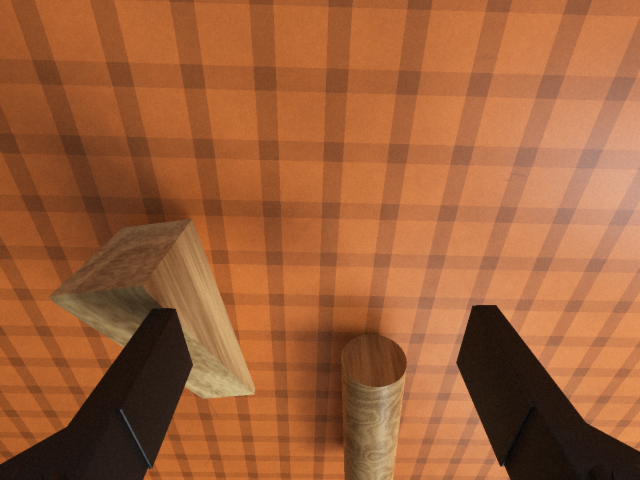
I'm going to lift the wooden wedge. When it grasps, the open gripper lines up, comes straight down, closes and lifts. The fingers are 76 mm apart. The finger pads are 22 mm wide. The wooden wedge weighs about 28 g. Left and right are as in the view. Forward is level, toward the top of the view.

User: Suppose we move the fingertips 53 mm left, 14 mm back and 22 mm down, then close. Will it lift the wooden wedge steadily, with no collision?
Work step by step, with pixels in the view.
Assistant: Open fingertips: (66, 319) and (281, 317)
Their height above the table: 15 mm
Way in: clear.
The fingers overlap it by 16 mm from their tips.
Width at the pads: 27 mm
Once gripped, the pads press on it head-on.
Weight: about 28 g
Center of mass: (177, 319), 3 mm horizontally from the middle of where it's gripped
The pads can hold that.
Answer: Yes.
